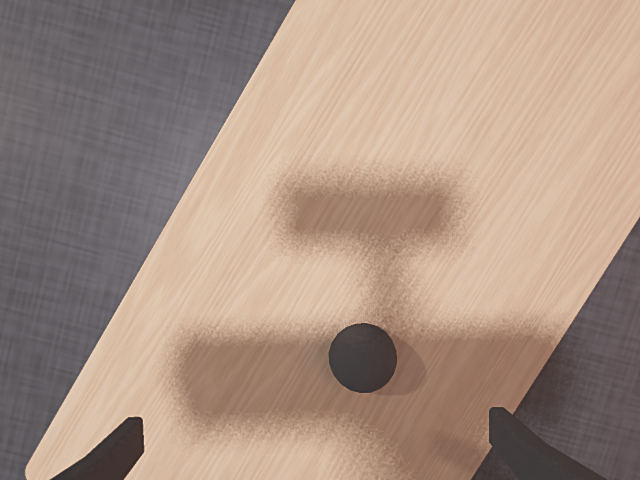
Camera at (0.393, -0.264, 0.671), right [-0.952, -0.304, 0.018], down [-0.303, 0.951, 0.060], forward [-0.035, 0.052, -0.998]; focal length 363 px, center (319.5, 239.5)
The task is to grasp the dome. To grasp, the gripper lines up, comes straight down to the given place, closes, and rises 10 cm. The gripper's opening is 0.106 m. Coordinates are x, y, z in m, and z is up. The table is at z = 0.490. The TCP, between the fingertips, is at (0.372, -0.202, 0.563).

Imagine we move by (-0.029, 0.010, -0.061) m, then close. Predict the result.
It slips out as the fingers close.

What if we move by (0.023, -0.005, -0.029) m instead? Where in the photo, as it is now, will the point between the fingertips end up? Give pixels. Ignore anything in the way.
(264, 356)

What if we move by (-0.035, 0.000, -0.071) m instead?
(382, 368)

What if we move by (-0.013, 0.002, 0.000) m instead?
(354, 447)

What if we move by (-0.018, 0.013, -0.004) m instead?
(357, 474)

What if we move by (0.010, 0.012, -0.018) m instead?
(280, 424)
